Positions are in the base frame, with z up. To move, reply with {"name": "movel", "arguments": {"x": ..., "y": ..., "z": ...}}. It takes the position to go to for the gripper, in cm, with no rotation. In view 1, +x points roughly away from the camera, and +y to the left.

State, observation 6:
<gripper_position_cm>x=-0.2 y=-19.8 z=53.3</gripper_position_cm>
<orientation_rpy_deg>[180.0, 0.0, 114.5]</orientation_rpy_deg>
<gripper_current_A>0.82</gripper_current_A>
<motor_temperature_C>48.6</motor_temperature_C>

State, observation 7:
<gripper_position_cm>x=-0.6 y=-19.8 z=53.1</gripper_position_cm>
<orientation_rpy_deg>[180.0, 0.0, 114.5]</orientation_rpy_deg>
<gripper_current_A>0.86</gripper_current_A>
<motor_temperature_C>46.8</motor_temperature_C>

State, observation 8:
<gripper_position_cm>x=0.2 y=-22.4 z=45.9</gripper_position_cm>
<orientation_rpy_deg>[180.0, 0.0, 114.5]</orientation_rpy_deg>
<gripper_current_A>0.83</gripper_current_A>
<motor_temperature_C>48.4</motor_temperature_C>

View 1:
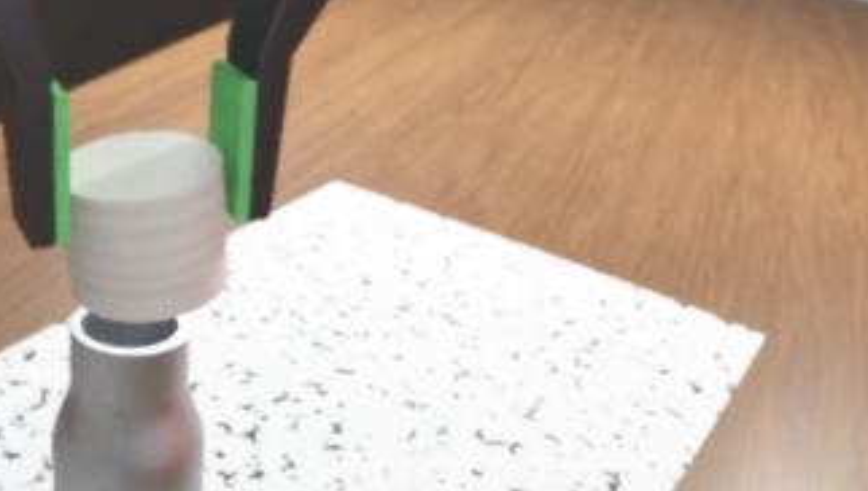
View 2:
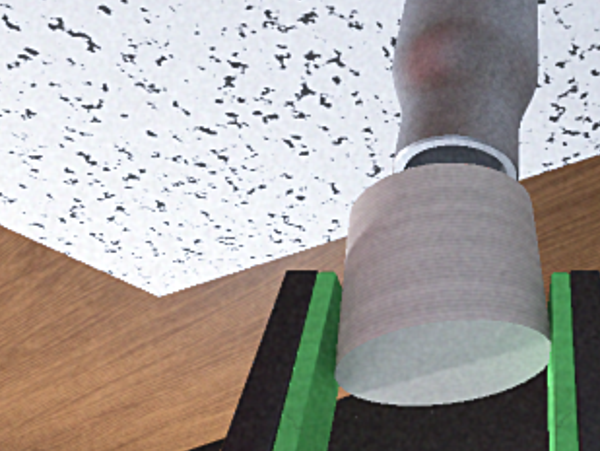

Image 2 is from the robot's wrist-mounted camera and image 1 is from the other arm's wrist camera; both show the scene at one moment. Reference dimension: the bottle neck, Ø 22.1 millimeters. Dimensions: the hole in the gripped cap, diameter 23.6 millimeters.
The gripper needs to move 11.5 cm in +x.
{"name": "movel", "arguments": {"x": 11.7, "y": -22.4, "z": 45.9}}
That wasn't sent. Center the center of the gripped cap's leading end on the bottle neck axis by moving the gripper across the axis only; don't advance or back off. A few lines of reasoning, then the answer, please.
Now at x=0.2 y=-22.4 z=45.9
Move by x=0.8 y=0.4 z=0.0
x: 0.2 + 0.8 = 1.0
y: -22.4 + 0.4 = -22.0
z: 45.9 + 0.0 = 45.9
Answer: {"name": "movel", "arguments": {"x": 1.0, "y": -22.0, "z": 45.9}}
